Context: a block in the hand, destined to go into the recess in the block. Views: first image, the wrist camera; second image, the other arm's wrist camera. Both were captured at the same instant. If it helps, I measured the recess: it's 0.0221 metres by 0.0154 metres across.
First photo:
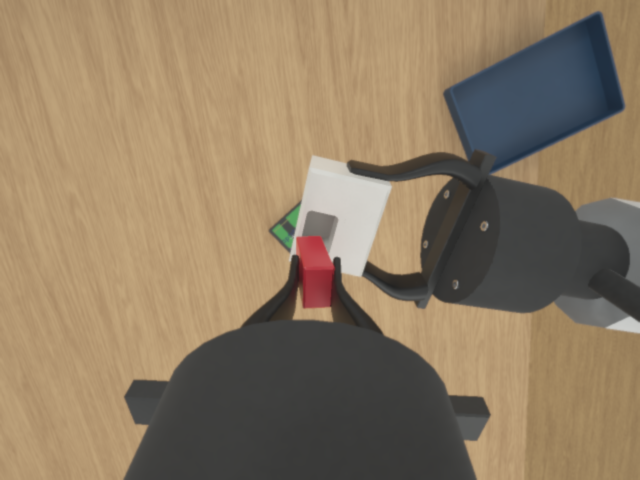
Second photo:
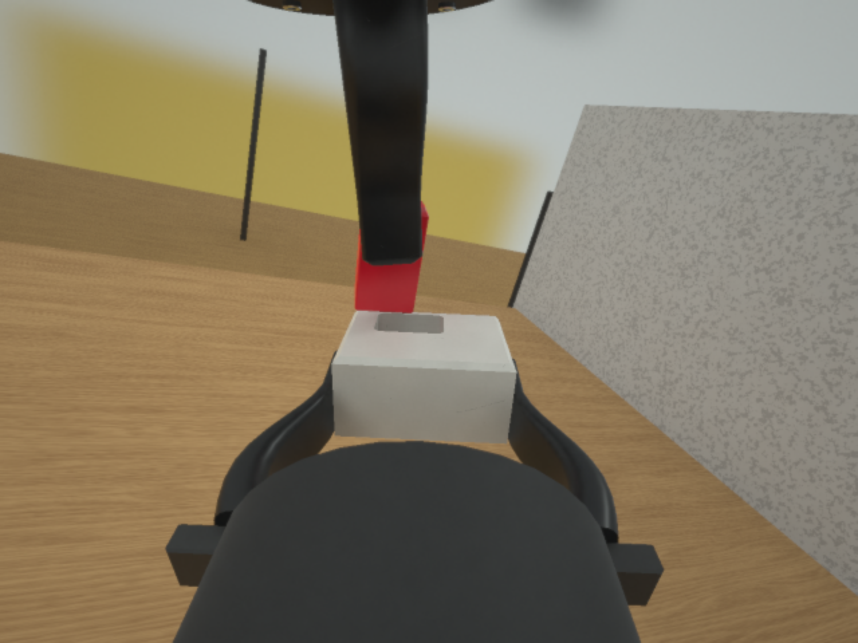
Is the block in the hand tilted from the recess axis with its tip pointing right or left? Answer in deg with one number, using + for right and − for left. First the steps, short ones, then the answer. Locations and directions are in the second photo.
Tip at [383, 303]
10 mm back along its center line: [386, 276]
If it were straight, that would be at [383, 274]
The difference has a component of 3.3 px right
At about 3.17 px/mm, that's 3.3 / 3.17 = 1.0 mm
Its tail end leans asin(1.0 / 10) = 6° that way, so its tip points left
=> -6

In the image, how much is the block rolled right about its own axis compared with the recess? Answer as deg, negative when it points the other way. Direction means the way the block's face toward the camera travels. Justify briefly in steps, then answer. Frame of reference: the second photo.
Across its tip, its midline runs from [356, 302] to [408, 305]
Matched to the recess, that would run from [357, 299] to [408, 307]
So it's rolled about 10° right
=> 10

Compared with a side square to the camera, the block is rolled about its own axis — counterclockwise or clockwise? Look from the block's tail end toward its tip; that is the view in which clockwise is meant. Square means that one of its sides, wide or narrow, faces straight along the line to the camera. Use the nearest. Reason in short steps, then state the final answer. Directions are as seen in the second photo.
Across its tip, its midline runs from [356, 302] to [408, 305]
Square to the camera, that would run from [356, 300] to [408, 307]
So it's rolled about 7° counterclockwise
=> Counterclockwise

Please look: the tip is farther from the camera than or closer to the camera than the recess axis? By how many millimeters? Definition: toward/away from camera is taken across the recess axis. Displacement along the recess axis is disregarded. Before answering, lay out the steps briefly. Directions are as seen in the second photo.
The second photo: tip at [383, 303], recess at [410, 322]
The first photo: tip at [307, 253], recess at [318, 233]
Let g be the gap along the axis, d the offset away from the second photo's camera, and s the offset to the right in the second photo
s ≈ -8.9 mm
In the second photo it looks 5.9 mm out along the axis: 0.92 g + 0.39 d + 0.01 s = 5.9
In the first photo it looks -4.2 mm across the axis (right is positive): -1.0 d + 0.07 s = -4.2
Solving: g = 5.0 mm, d = 3.6 mm
=> Farther, 3.6 mm

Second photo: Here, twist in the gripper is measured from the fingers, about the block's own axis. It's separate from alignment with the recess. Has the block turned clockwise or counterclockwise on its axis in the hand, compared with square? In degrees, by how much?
Counterclockwise, 1°

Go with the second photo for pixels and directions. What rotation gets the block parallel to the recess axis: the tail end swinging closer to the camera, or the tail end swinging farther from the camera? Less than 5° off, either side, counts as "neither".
Farther

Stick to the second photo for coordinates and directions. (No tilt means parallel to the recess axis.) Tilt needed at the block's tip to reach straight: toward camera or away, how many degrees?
Toward, 10°
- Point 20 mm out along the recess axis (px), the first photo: [316, 253]
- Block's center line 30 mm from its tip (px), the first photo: [317, 284]
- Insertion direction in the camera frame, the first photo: [0.03, -0.45, 0.89]
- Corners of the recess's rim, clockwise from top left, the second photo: [378, 312], [443, 315], [444, 334], [373, 330]
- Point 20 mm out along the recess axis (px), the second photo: [411, 263]
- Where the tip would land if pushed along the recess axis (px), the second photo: [382, 318]
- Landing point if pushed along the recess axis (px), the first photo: [308, 248]
